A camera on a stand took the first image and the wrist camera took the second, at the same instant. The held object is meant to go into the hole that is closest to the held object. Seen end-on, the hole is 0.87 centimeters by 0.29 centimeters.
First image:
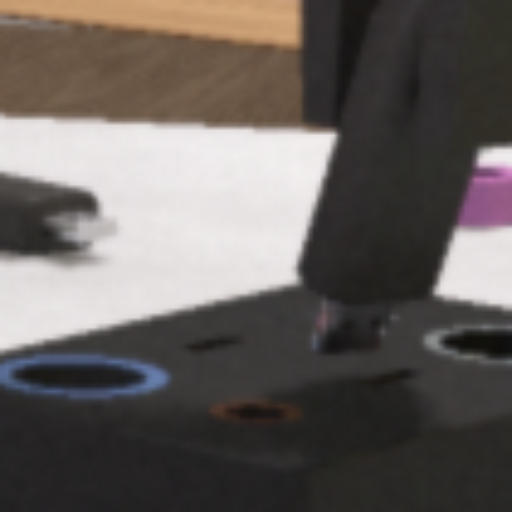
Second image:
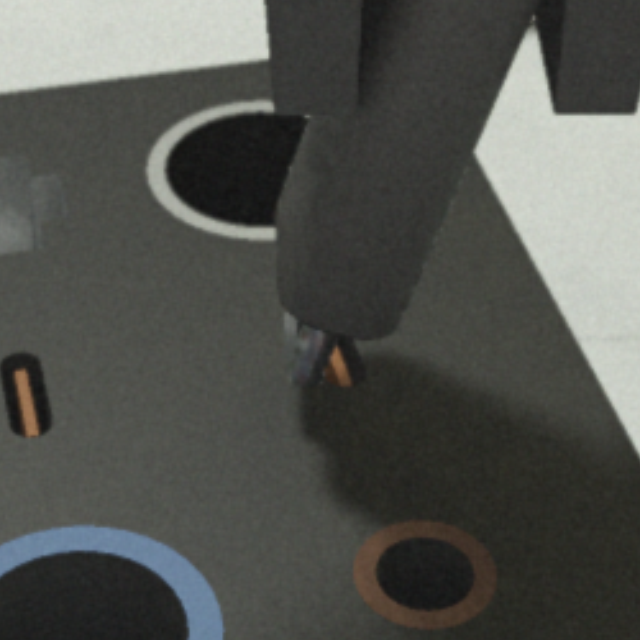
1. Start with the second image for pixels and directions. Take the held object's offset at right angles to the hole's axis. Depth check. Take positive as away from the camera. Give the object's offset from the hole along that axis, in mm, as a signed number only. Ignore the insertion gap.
-4
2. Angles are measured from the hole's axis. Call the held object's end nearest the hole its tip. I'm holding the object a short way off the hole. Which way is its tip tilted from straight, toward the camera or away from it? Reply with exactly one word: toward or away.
toward
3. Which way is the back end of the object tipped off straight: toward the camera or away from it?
The back end is tipped away from the camera.
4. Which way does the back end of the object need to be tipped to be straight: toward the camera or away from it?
The back end needs to be tipped toward the camera.
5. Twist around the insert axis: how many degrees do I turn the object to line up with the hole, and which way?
13°, counterclockwise
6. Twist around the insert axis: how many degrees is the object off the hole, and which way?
13°, clockwise
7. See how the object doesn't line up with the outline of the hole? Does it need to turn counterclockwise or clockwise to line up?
counterclockwise
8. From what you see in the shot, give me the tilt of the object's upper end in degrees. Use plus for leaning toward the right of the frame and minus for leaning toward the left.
17°
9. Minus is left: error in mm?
-2 mm
